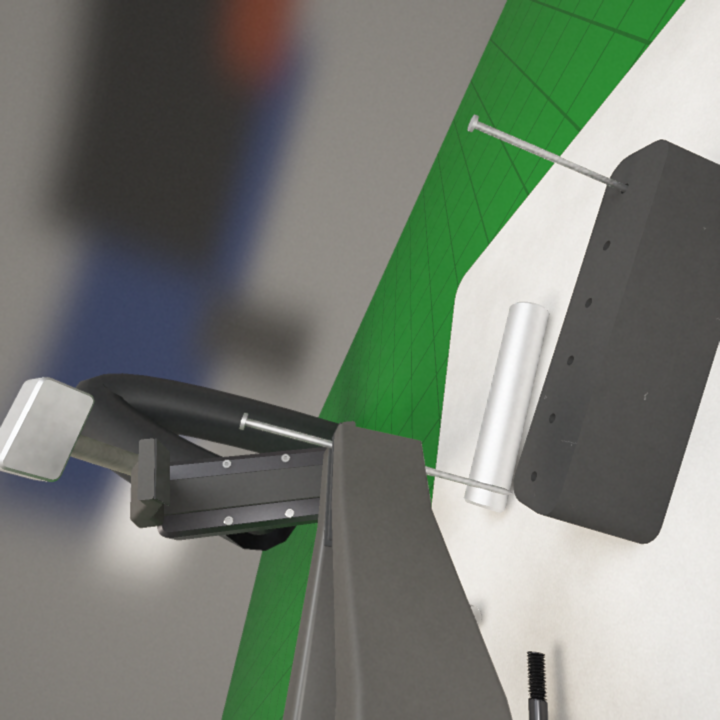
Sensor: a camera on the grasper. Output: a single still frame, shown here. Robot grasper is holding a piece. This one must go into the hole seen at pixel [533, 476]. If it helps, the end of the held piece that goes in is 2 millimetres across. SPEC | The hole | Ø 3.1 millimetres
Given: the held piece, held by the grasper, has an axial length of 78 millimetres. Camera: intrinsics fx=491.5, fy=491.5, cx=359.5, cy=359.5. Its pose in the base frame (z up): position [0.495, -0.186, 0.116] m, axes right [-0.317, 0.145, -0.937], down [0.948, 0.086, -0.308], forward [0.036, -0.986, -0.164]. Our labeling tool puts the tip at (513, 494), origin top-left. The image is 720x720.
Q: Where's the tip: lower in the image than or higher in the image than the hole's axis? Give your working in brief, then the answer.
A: Tip at (513, 494), hole at (533, 476)
Gap along the axis ≈ 7.9 mm
Pushed straight in, it lands at (537, 501)
Its miss has a component of 22.7 px toward the bottom of the picture
Scale that way ≈ 3.46 px/mm
Offset = 22.7 / 3.46 = 6.6 mm
=> Lower

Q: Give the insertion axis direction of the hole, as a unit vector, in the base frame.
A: [0.00, 0.00, -1.00]

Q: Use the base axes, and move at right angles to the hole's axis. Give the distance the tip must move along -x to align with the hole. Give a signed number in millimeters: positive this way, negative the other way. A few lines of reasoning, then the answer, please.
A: Move toward the bottom of the picture ≈ -6.6 mm, along [0.98, 0.18, 0.00]
Move to the far side ≈ 5.0 mm, along [0.18, -0.98, 0.00]
x: -6.6 × 0.98 + 5.0 × 0.18 = -5.6 mm
=> 5.6

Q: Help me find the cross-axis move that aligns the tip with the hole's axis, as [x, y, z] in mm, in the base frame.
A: [-5.5, -6.1, 0.0]

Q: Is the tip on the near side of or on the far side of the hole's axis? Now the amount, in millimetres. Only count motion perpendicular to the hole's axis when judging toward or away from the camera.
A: Near side, 5.0 mm

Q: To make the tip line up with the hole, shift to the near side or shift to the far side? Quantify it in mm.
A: Far side, 5.0 mm

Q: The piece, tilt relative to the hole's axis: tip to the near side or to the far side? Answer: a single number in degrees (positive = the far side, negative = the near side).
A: -2

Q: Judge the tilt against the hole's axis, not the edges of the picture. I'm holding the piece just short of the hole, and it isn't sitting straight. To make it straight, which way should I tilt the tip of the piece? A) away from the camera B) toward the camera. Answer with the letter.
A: A

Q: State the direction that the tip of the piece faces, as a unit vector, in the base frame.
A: [-0.03, 0.04, -1.00]

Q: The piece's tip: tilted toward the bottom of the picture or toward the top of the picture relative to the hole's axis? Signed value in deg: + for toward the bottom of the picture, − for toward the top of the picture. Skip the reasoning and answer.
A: -1

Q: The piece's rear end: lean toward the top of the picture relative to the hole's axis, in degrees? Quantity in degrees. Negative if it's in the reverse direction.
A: -1
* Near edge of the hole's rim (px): (536, 477)
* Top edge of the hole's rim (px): (535, 471)
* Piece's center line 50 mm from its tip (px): (345, 448)
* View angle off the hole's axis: 58°
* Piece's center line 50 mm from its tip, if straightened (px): (347, 444)
